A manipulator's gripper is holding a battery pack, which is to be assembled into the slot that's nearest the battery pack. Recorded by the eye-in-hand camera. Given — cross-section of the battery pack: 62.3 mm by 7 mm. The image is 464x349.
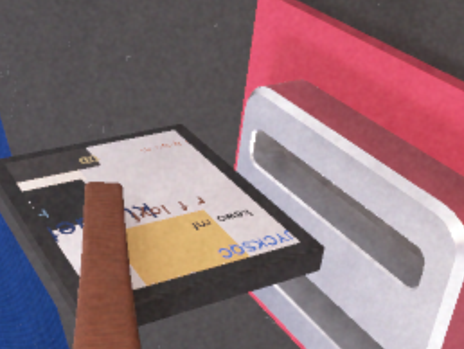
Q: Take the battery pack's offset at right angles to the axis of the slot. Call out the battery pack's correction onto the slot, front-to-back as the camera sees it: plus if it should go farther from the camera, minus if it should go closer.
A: +3 mm
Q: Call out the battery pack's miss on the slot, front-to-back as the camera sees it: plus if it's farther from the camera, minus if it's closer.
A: -3 mm
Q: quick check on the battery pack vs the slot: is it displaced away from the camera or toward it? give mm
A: toward the camera, 3 mm
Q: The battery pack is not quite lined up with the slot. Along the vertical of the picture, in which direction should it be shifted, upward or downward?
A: Downward
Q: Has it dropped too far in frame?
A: No
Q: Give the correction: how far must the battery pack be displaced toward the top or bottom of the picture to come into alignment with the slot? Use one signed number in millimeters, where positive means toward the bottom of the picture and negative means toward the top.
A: +8 mm
